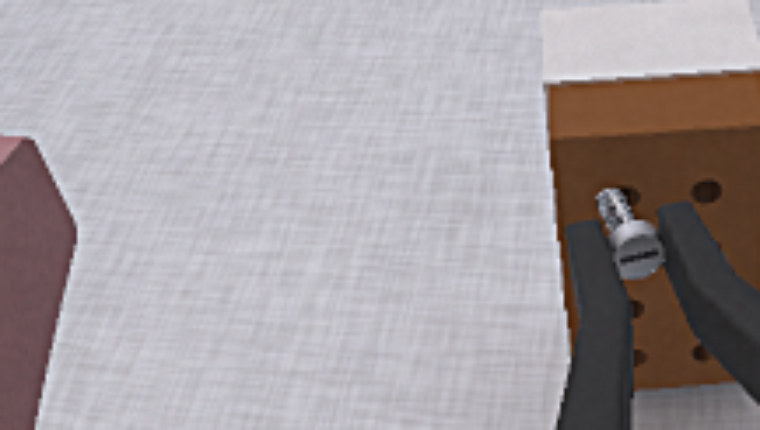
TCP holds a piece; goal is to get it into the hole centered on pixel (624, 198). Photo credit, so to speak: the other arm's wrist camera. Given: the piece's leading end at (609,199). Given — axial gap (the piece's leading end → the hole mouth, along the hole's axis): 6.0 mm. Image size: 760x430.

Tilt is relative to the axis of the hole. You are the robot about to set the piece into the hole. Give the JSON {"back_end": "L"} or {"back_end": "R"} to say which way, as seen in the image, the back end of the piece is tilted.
{"back_end": "R"}

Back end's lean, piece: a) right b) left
a

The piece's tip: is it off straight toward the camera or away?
Away, by 10°.

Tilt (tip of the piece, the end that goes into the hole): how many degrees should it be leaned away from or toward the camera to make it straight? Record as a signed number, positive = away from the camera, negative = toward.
-10°

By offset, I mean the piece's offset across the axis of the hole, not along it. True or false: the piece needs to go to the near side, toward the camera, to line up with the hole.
False
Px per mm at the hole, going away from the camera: 3.4
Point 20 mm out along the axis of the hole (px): (631,263)
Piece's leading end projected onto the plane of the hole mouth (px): (608,180)
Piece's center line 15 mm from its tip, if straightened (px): (614,249)
